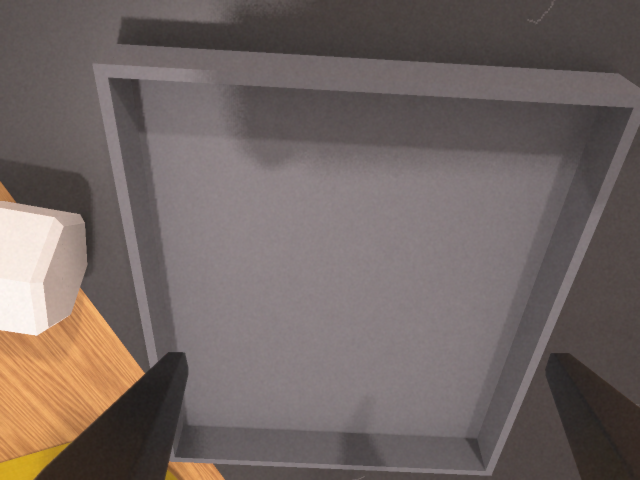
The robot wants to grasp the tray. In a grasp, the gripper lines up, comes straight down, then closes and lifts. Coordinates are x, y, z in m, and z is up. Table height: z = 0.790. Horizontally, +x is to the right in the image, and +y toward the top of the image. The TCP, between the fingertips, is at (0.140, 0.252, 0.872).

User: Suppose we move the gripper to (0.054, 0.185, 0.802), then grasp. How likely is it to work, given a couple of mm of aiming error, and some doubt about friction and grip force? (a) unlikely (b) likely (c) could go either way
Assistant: b

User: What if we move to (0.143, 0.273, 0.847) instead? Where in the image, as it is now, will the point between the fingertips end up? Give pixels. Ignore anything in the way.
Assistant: (375, 244)

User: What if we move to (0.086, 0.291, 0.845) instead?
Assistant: (170, 186)

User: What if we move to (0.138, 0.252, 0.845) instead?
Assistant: (353, 295)

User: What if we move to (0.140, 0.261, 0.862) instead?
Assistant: (365, 312)

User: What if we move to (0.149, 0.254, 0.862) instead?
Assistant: (397, 327)

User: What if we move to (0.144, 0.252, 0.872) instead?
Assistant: (380, 361)

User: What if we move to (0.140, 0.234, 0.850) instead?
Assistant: (359, 347)
